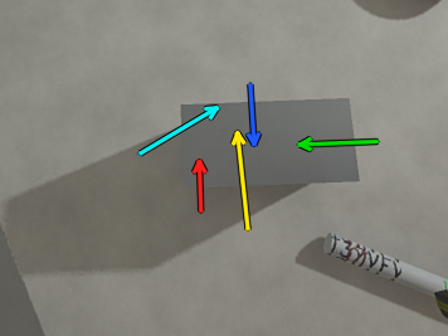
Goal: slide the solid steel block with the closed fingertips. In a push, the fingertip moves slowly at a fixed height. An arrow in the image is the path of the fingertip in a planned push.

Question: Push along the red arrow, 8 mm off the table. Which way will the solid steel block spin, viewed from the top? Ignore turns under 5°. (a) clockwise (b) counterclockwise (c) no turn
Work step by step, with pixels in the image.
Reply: The push goes from (201, 210) to (199, 161).
In the image, it goes mostly up.
The center of mass is at (258, 147). Projected to the push's height, it's at (253, 150).
The push's line passes left of the center of mass.
Pushing up, left of the center of mass, turns it clockwise.
Answer: a
